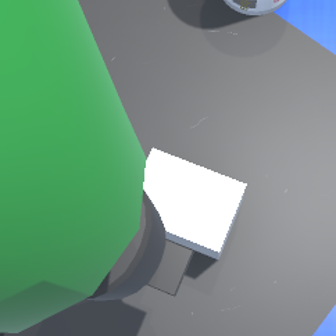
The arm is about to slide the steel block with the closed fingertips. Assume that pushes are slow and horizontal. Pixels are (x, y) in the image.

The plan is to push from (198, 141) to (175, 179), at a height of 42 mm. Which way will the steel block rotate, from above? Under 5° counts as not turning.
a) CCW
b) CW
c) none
a
